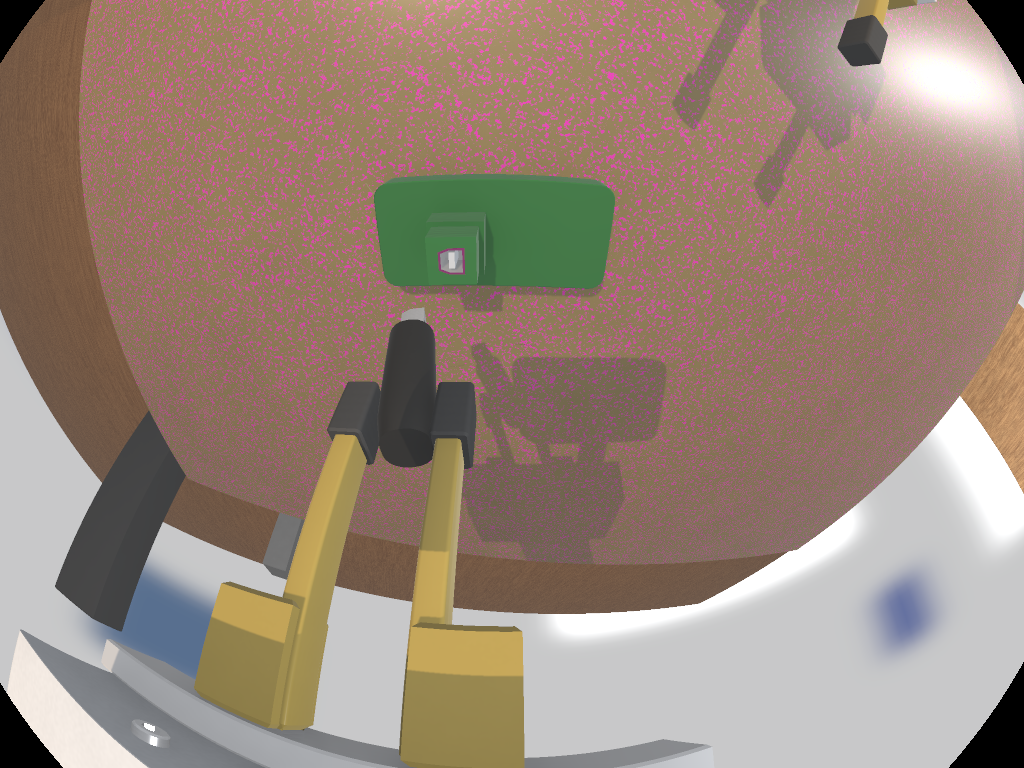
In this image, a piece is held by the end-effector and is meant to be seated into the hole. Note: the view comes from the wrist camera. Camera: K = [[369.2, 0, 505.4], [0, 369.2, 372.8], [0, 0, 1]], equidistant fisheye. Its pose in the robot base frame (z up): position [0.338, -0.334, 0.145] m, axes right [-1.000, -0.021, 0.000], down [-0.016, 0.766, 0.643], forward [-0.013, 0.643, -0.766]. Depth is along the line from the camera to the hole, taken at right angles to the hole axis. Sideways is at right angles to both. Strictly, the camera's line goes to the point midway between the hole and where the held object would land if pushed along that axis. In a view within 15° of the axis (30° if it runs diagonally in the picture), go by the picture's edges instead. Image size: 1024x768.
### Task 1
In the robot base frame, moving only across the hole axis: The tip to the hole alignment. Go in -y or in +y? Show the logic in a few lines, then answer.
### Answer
Move right ≈ 5.2 mm, along [-0.92, 0.38, 0.00]
Move away from the camera ≈ -11.4 mm, along [0.38, 0.92, 0.00]
y: 5.2 × 0.38 + -11.4 × 0.92 = -8.5 mm
Answer: -y
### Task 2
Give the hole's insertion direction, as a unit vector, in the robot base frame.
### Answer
[0.00, 0.00, -1.00]
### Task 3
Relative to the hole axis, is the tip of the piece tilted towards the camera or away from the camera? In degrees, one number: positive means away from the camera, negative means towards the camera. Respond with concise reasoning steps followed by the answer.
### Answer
If it were straight, the piece would be seen about 34° from end-on
It's seen about 31° from end-on
Its rear end leans 34 - 31 = 3° towards the camera, so its tip points away from the camera
Answer: 3
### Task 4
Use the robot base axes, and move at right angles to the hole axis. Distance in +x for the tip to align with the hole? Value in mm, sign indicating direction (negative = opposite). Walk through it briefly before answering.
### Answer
Move right ≈ 5.2 mm, along [-0.92, 0.38, 0.00]
Move away from the camera ≈ -11.4 mm, along [0.38, 0.92, 0.00]
x: 5.2 × -0.92 + -11.4 × 0.38 = -9.1 mm
Answer: -9.1
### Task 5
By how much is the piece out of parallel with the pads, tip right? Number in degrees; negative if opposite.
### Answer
-9
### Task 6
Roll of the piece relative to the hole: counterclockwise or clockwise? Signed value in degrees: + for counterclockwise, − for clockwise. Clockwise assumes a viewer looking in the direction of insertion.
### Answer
1
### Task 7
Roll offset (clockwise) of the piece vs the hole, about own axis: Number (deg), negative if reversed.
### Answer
-1
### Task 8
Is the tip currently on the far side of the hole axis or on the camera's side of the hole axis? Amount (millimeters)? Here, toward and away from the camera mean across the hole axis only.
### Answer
far side, 11.4 mm
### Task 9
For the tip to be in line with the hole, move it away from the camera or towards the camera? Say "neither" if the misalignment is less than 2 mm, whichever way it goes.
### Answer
towards
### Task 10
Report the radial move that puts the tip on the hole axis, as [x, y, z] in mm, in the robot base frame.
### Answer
[-9.1, -8.6, 0.0]
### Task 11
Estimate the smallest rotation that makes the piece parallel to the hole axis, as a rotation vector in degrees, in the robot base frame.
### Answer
[-1, 9, 0]
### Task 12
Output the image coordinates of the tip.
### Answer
(414, 319)
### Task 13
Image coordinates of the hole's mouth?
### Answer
(451, 261)
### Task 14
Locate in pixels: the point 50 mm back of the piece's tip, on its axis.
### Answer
(407, 440)
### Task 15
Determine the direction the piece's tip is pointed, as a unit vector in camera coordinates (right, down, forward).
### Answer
[-0.16, -0.63, 0.76]
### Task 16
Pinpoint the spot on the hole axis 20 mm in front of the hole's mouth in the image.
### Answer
(443, 285)
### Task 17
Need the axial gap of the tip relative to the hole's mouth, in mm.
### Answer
26.4 mm
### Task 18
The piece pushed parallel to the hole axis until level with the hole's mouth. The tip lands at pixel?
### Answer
(428, 282)
